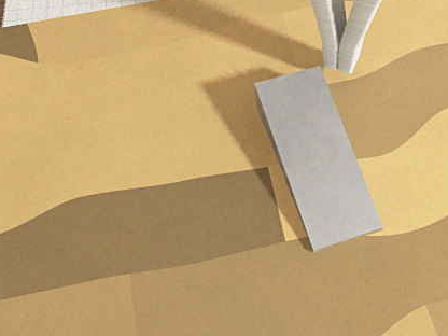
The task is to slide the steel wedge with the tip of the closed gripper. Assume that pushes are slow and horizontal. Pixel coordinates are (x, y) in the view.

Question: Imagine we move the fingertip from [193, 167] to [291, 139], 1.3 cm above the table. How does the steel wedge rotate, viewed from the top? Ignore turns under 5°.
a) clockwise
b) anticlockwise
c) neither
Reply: c

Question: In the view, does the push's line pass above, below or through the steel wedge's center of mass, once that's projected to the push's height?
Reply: Through it

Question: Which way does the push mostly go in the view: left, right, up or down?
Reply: right
